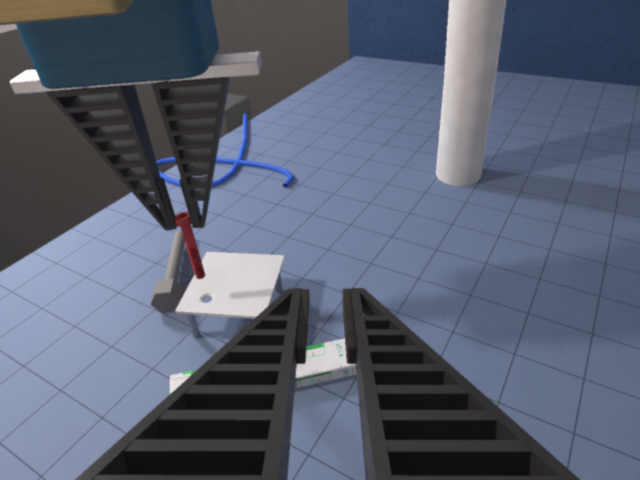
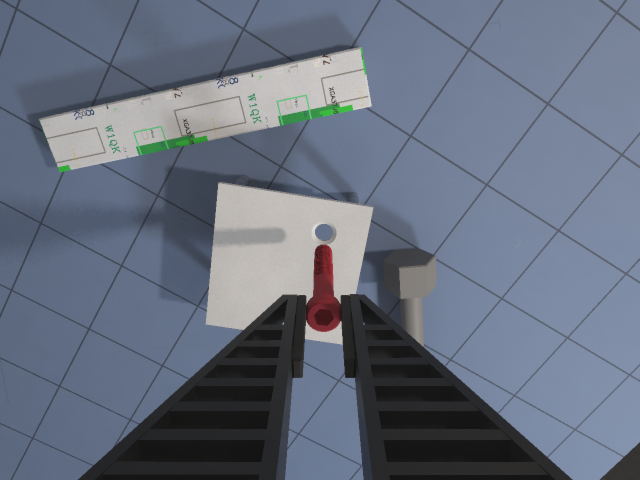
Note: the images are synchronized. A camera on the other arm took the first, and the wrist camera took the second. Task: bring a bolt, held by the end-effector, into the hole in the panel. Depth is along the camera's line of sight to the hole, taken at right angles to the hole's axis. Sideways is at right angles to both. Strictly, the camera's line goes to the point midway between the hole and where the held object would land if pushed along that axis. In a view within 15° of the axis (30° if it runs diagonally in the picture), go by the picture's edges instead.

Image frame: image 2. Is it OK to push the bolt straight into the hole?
Yes. It's lined up and straight, so push it straight in.
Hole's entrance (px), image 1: (206, 298)
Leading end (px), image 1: (200, 276)
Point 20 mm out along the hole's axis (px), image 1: (200, 274)
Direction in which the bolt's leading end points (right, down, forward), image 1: [0.07, 0.80, 0.60]
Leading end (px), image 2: (323, 252)
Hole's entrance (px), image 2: (323, 233)
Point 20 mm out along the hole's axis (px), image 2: (323, 254)
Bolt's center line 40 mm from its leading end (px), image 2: (323, 309)
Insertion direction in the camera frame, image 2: [0.02, -0.36, 0.93]
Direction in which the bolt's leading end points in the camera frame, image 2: [0.01, -0.36, 0.93]
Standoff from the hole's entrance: 18.1 mm
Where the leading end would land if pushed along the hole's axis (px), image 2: (323, 233)
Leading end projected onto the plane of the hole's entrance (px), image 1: (206, 298)
